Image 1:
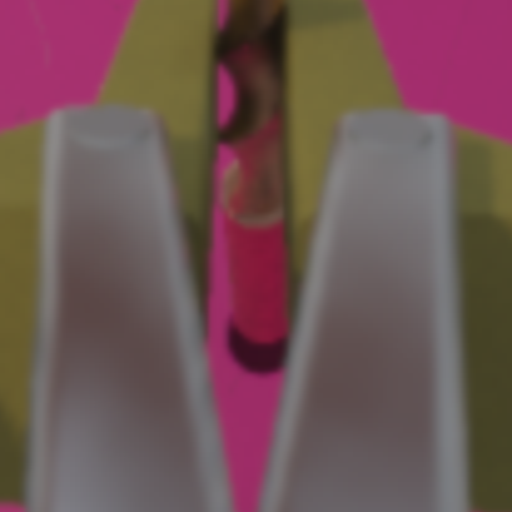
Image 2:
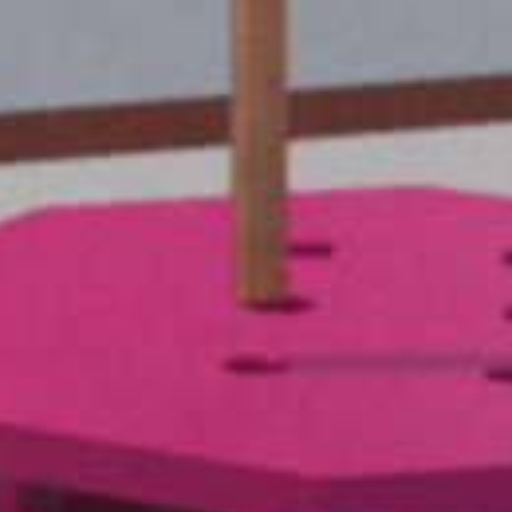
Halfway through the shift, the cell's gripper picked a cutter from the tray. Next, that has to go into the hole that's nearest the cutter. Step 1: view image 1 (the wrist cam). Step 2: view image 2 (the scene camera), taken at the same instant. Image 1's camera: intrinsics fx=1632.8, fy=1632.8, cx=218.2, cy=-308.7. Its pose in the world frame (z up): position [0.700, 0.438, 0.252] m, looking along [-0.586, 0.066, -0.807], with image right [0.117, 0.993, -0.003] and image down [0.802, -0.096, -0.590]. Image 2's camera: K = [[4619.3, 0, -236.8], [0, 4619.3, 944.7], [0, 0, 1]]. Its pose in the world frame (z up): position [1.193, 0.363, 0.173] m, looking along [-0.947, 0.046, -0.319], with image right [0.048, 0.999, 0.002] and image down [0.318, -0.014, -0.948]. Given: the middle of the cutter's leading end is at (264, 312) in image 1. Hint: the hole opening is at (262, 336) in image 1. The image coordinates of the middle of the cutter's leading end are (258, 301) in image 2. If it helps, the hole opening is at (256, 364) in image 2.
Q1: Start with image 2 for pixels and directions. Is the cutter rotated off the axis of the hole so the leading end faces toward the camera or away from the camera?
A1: toward
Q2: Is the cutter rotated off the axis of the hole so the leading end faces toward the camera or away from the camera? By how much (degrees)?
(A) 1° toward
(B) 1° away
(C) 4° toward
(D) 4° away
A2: C
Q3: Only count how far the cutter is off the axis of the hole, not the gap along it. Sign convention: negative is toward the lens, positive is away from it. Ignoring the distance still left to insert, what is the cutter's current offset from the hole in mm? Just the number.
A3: 1
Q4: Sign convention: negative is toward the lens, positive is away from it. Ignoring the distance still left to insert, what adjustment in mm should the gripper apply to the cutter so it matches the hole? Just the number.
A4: -1
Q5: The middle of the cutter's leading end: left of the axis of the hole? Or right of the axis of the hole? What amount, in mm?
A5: 0 mm
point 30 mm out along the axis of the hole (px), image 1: (265, 274)
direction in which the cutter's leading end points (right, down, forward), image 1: [0.04, 0.60, 0.80]
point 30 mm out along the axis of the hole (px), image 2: (263, 115)
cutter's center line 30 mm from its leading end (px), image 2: (259, 46)
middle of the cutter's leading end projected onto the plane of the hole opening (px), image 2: (256, 362)
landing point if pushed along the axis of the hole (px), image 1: (263, 326)
